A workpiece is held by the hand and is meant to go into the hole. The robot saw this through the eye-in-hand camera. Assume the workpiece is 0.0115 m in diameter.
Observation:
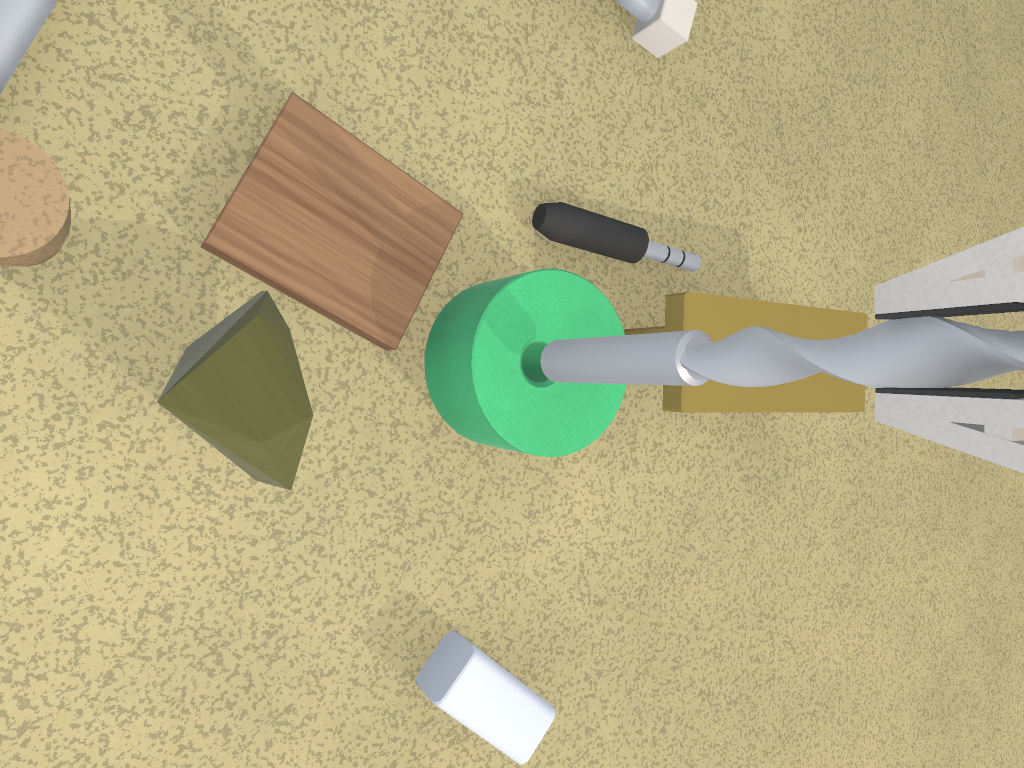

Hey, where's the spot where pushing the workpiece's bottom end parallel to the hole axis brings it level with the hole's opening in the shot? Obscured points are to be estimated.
(541, 361)

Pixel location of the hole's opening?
(541, 362)

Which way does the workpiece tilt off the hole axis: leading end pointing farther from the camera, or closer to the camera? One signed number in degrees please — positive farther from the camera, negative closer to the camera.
0

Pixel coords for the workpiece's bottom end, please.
(556, 361)

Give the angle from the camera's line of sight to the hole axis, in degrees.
33°

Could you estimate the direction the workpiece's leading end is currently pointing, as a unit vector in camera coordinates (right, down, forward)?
[-0.50, -0.02, 0.86]

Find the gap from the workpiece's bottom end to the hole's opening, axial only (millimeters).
7.2 mm

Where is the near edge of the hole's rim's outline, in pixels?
(523, 362)

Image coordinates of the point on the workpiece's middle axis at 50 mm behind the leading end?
(690, 358)

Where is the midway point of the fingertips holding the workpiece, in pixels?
(896, 353)

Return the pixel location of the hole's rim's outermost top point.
(541, 341)

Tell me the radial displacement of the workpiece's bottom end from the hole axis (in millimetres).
0.1 mm
